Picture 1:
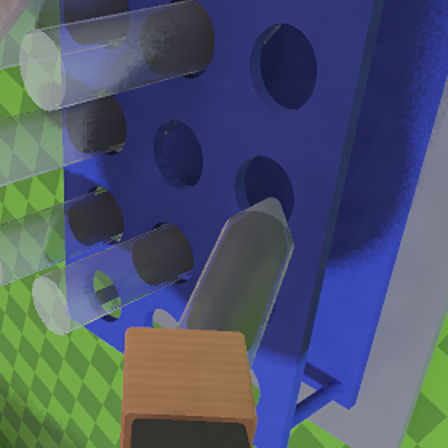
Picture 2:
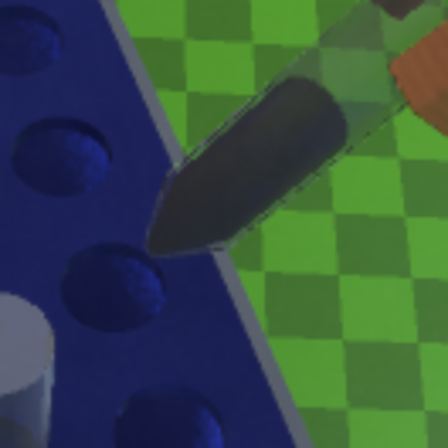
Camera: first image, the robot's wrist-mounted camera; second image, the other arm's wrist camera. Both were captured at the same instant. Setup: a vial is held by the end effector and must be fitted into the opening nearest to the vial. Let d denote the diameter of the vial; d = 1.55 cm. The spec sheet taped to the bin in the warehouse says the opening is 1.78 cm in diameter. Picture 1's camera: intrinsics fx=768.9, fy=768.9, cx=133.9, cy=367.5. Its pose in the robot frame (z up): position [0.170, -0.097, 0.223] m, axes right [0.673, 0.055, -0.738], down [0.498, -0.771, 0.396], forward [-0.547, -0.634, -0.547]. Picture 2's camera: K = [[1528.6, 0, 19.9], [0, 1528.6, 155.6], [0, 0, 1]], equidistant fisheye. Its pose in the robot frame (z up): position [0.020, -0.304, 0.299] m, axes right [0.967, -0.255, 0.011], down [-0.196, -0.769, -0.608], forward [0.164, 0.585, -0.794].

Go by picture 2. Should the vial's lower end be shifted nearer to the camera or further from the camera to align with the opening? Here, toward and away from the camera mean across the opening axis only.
Nearer

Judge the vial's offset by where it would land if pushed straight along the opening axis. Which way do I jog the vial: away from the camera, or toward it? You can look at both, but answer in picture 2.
toward

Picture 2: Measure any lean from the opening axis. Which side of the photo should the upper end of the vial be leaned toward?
The left.
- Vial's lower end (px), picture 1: [272, 204]
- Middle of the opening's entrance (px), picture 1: [263, 193]
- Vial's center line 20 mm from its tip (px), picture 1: [249, 259]
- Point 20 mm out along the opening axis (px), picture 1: [204, 218]
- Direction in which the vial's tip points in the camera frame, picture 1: [0.34, -0.70, 0.63]
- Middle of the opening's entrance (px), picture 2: [112, 286]
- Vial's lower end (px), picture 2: [152, 248]
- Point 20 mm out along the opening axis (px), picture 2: [120, 217]
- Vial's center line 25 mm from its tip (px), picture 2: [243, 172]
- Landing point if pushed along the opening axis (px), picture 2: [150, 268]
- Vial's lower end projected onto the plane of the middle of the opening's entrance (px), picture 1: [288, 197]
